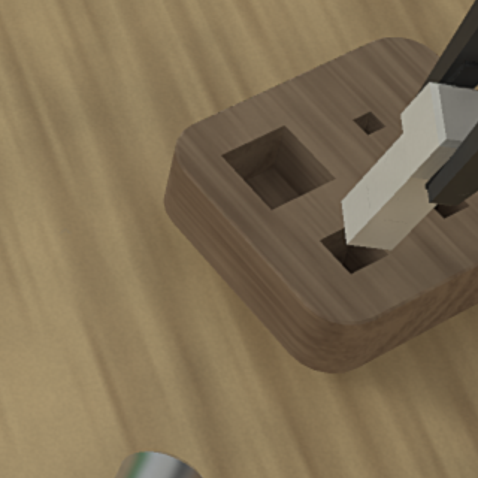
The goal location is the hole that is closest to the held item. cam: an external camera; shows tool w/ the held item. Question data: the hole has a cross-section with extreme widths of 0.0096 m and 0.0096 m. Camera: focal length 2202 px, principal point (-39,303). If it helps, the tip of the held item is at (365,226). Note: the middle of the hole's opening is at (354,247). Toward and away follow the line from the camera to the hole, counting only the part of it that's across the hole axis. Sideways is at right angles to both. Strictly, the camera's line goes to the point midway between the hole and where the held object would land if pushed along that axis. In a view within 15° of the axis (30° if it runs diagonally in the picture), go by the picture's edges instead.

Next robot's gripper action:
Swing the held item's tail end 16° left and 4° to the far side, pivoting on its leading end. Turn it 30° counterclockwise, as seen from its tail end. Shift the held item 0.08 cm left. Then guide it straight in.
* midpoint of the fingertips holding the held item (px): (432,154)
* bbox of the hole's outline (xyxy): [319, 221, 389, 274]
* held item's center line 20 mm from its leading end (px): (415,174)
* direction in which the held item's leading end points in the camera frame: [-0.30, 0.45, 0.84]
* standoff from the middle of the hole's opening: 0.64 cm
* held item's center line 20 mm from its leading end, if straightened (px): (389,157)
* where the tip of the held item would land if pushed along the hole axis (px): (358,247)
